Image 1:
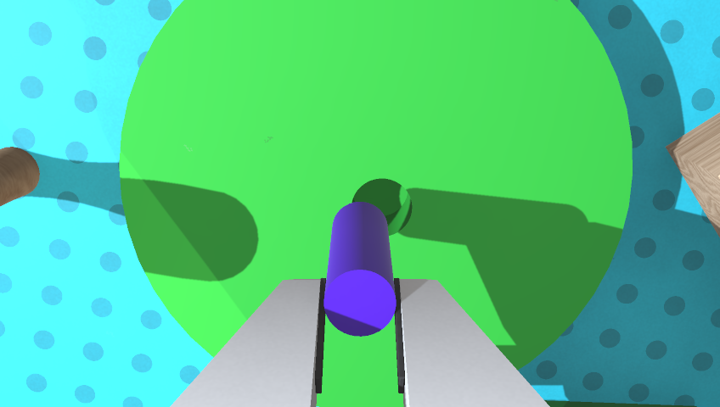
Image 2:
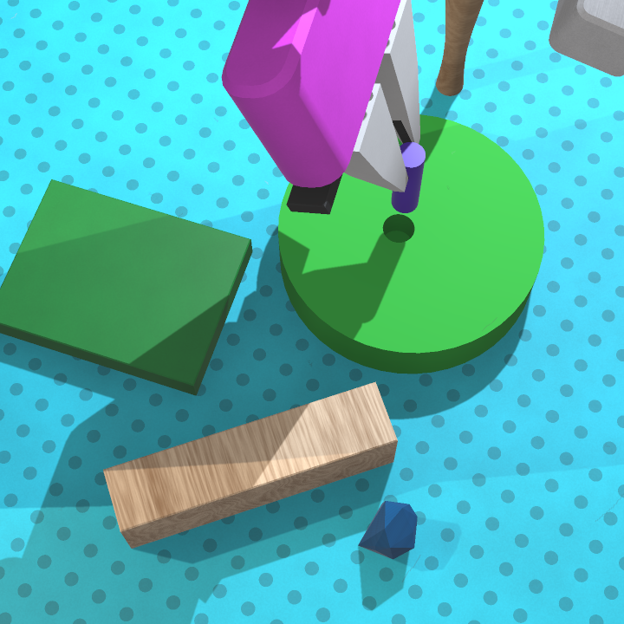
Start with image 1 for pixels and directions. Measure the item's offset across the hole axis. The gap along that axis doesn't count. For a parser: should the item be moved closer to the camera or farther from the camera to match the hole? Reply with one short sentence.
It should be moved farther from the camera.
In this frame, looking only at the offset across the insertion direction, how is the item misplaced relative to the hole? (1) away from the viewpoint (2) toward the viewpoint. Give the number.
2
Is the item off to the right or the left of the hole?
It's off to the left.
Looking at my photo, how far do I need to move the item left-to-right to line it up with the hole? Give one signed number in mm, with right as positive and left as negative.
+5 mm
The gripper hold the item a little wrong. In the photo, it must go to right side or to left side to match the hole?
Right side
